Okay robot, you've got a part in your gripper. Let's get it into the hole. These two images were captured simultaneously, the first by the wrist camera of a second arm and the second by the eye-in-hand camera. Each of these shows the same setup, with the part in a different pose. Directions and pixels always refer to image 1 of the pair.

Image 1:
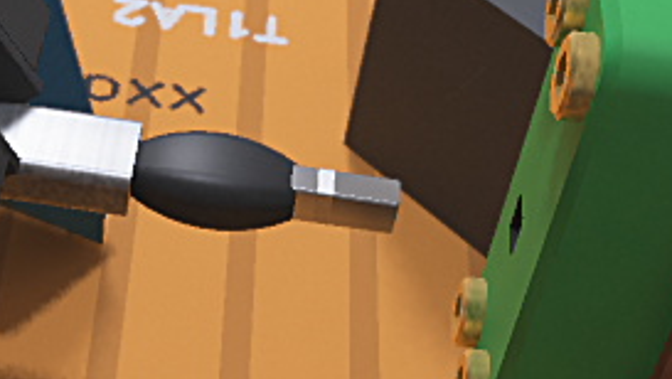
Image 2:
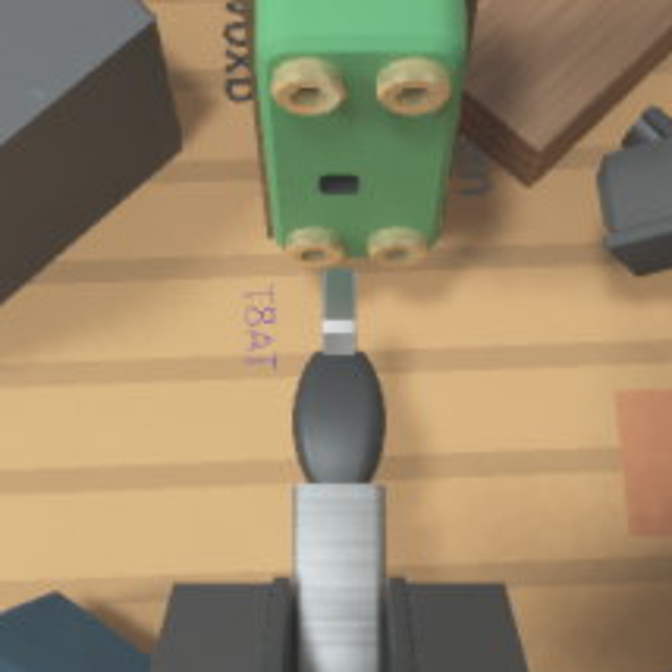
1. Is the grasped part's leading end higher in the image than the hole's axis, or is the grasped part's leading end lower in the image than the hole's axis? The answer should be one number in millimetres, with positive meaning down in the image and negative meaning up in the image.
0

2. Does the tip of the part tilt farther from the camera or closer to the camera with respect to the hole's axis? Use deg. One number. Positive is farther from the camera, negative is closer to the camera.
0

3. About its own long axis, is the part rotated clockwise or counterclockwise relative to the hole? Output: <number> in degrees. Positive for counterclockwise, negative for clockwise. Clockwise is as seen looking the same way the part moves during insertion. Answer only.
0
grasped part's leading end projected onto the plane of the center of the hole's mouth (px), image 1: (515, 225)
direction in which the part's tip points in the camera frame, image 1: [0.99, 0.15, -0.01]

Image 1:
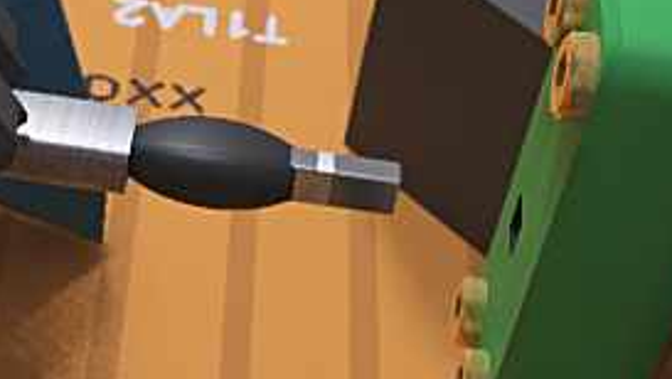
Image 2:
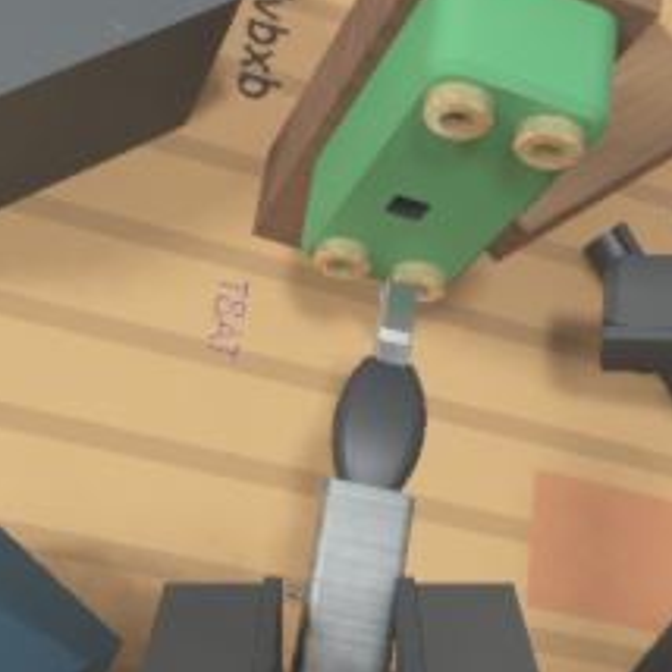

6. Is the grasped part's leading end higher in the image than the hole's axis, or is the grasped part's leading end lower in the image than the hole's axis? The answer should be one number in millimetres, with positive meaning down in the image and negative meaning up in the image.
-2

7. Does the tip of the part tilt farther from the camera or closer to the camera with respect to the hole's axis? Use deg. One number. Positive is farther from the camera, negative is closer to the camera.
0

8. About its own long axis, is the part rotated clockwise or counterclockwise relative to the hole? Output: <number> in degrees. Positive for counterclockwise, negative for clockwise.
9
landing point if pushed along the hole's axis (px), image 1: (521, 208)
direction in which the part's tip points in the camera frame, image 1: [0.99, 0.15, -0.01]

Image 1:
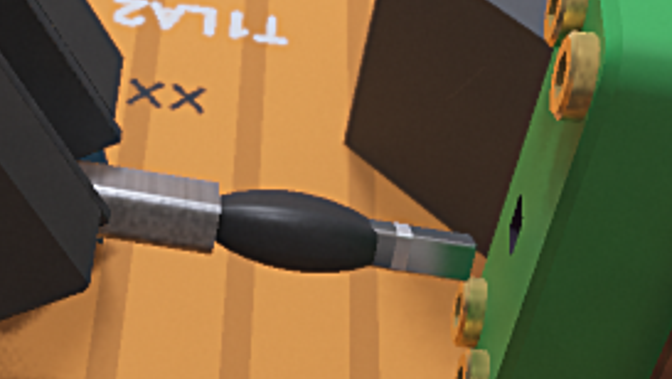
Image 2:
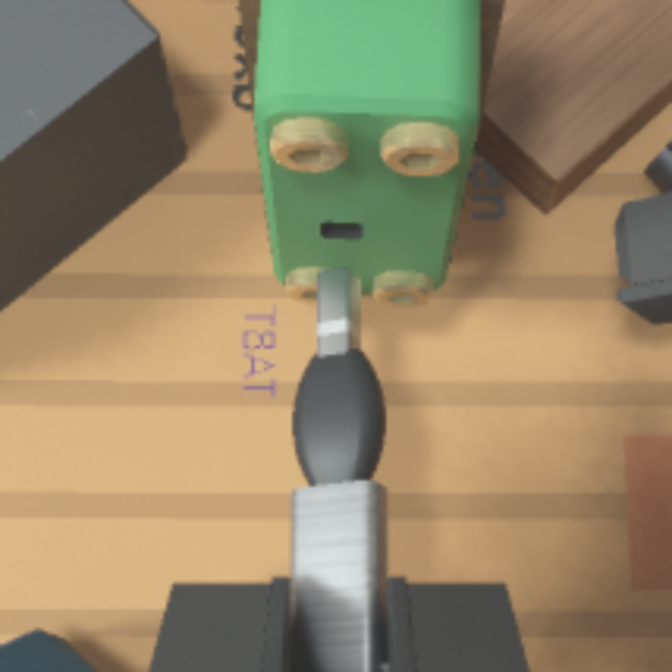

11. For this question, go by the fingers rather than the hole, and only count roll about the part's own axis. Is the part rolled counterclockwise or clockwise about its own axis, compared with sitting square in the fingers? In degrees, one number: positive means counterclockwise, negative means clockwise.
24

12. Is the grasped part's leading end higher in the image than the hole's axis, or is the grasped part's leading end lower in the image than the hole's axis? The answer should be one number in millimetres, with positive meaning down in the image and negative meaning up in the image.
4

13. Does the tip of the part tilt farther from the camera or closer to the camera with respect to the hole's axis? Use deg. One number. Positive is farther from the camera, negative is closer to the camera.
4

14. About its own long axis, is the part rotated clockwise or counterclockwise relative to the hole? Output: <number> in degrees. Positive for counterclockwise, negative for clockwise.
24
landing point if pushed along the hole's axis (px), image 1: (502, 263)
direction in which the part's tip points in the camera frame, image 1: [0.99, 0.15, 0.06]
